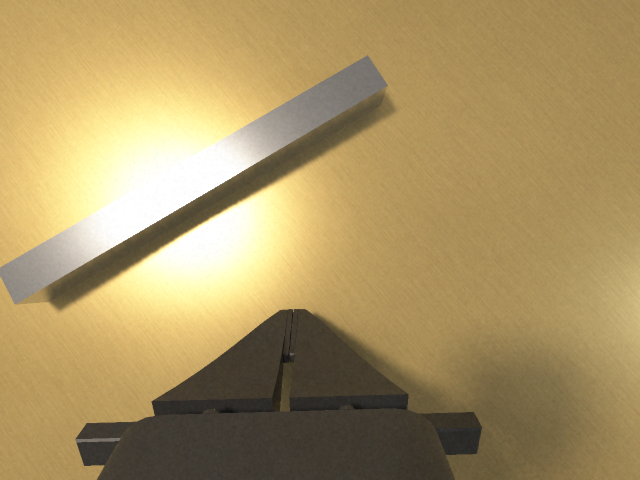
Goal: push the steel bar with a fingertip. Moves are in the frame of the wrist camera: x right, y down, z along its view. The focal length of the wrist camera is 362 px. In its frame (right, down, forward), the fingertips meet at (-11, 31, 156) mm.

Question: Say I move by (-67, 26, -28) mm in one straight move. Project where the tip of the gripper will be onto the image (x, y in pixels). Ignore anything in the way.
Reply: (95, 403)

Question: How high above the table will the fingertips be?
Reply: 34 mm

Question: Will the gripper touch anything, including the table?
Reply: No
